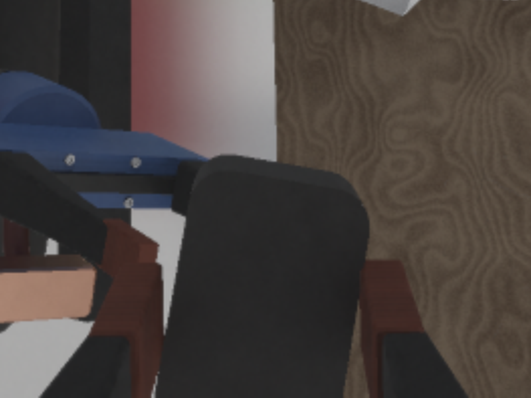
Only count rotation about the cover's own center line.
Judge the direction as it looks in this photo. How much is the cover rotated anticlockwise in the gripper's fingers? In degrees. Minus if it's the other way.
-11.1
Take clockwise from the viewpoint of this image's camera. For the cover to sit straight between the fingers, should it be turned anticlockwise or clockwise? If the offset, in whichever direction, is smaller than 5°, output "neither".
Anticlockwise
